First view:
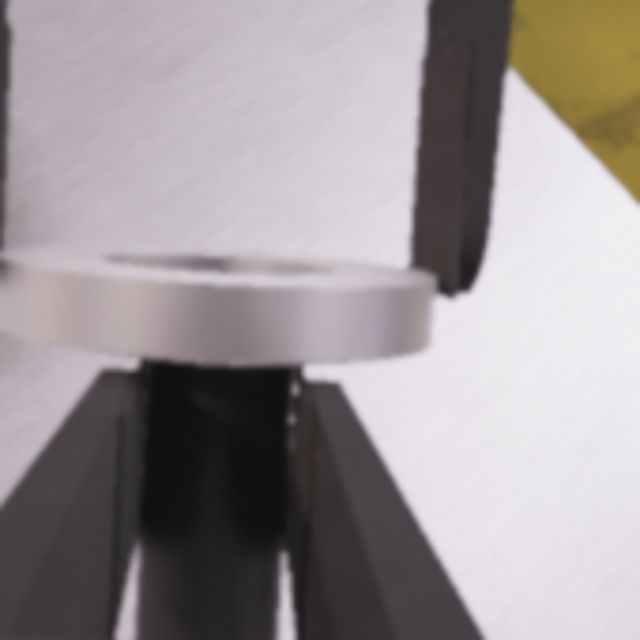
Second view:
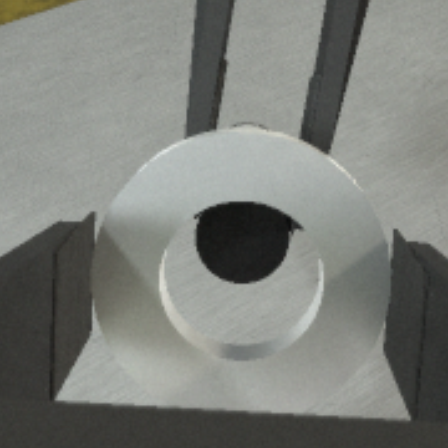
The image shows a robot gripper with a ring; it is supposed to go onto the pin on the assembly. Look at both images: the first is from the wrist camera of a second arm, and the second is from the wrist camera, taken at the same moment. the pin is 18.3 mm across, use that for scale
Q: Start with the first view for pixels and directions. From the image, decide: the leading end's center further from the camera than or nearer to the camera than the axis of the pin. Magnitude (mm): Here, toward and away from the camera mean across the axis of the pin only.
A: Further, 5.8 mm
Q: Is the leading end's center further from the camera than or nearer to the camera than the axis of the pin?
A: Further
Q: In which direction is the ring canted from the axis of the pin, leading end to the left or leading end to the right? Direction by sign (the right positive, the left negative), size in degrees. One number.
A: 0
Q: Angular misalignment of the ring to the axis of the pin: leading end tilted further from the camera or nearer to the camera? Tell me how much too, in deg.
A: 0°
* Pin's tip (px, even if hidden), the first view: [222, 350]
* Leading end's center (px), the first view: [215, 331]
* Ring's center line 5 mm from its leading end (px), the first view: [217, 292]
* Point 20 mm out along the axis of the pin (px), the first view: [231, 187]
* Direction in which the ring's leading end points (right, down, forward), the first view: [-0.06, 1.00, 0.08]
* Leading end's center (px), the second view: [242, 269]
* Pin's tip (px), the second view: [242, 238]
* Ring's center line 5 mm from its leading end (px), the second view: [241, 276]
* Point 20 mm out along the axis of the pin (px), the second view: [240, 263]
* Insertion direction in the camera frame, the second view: [-0.01, -0.15, 0.99]
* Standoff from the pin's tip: 1.5 mm
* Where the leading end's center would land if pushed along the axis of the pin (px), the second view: [242, 267]
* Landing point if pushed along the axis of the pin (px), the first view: [214, 343]
